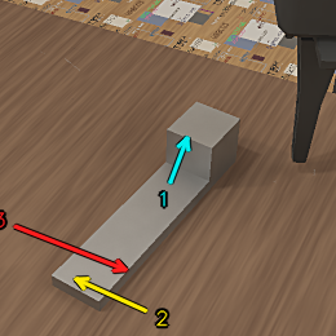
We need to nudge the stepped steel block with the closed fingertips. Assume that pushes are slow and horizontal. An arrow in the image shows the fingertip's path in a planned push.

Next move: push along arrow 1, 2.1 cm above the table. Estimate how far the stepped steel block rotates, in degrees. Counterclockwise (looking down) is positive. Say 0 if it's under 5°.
0
